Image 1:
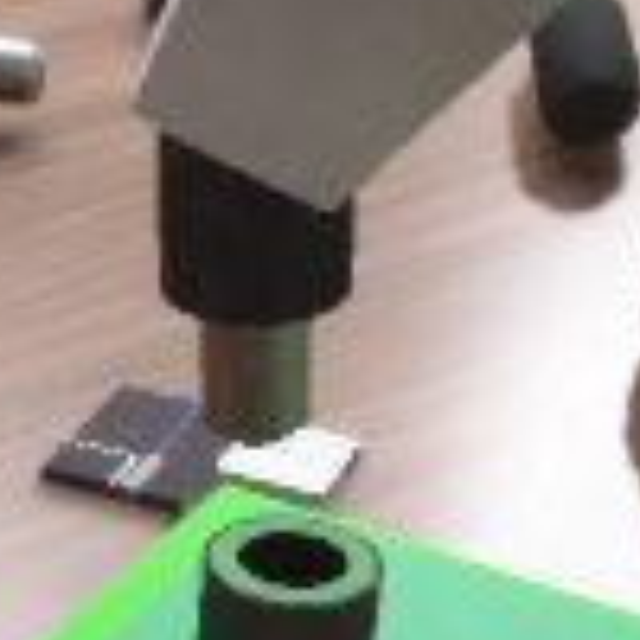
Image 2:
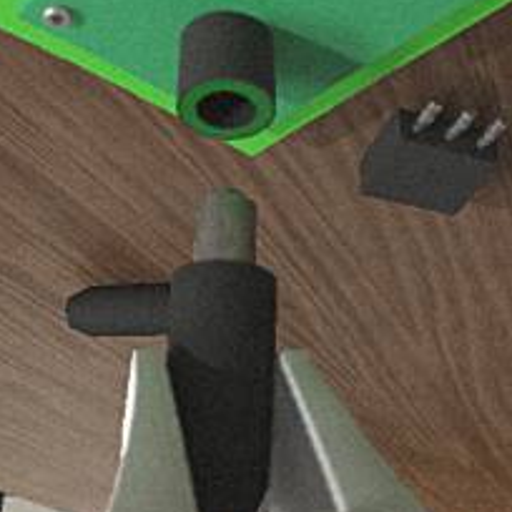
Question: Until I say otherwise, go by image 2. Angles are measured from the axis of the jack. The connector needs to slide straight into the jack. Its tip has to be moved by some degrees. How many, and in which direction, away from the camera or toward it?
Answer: 4.7 degrees, away from the camera.
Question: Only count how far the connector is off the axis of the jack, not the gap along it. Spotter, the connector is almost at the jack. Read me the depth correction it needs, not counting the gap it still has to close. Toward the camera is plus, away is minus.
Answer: +5 mm
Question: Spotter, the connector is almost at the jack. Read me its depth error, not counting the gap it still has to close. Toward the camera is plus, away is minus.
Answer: -5 mm
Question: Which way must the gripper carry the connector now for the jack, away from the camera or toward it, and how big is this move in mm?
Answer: Toward the camera, 5 mm.
